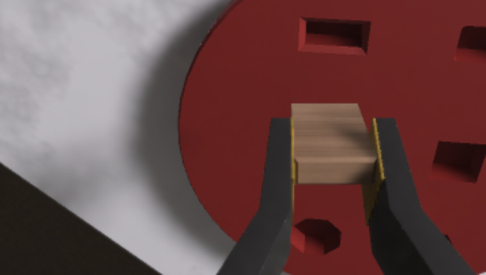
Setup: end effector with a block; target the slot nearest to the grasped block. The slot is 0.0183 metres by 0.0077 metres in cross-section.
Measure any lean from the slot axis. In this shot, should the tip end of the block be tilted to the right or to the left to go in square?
It should be tilted to the right.

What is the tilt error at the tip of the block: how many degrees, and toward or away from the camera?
8° away from the camera

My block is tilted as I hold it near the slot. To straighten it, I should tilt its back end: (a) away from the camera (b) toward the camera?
a

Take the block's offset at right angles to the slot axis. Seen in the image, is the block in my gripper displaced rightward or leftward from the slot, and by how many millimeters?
Leftward, 2.0 mm

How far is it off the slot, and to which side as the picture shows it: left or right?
2.0 mm to the left

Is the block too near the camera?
No
